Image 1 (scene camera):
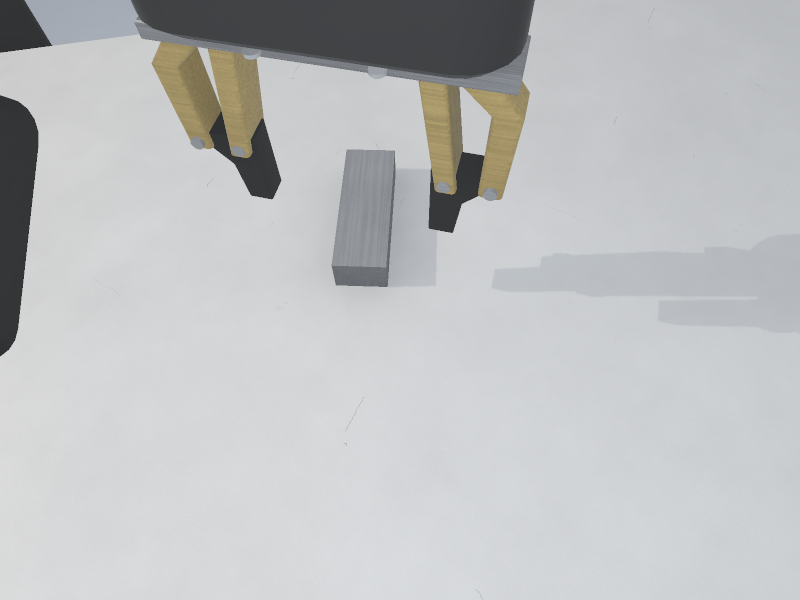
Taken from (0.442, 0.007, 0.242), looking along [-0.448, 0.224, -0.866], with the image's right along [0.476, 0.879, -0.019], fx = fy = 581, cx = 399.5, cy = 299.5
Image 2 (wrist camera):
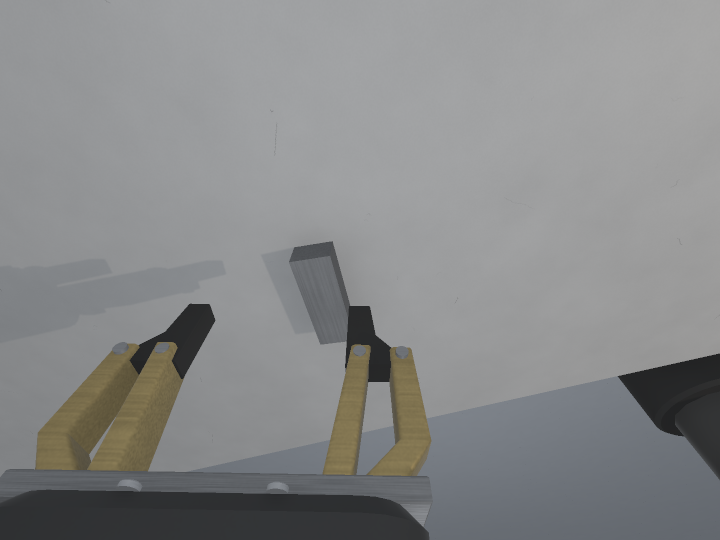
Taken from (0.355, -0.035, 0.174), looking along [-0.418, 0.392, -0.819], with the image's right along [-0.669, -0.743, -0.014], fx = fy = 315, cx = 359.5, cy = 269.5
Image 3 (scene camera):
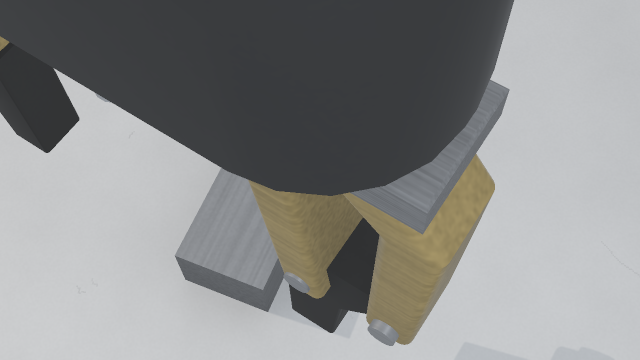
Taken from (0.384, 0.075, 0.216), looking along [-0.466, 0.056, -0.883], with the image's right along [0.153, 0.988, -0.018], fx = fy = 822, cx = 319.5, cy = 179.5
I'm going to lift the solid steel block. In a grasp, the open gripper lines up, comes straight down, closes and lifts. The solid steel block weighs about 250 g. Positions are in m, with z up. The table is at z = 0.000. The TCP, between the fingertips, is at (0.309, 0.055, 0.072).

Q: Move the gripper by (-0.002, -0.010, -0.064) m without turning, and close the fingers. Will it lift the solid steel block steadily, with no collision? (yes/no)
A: no

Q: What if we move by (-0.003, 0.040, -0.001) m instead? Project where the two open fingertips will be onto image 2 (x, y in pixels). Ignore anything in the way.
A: (173, 354) and (294, 355)

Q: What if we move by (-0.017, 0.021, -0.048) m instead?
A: (248, 291) and (346, 293)

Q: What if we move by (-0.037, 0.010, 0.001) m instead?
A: (264, 365) and (384, 367)

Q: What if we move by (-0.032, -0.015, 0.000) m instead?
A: (290, 335) and (419, 337)
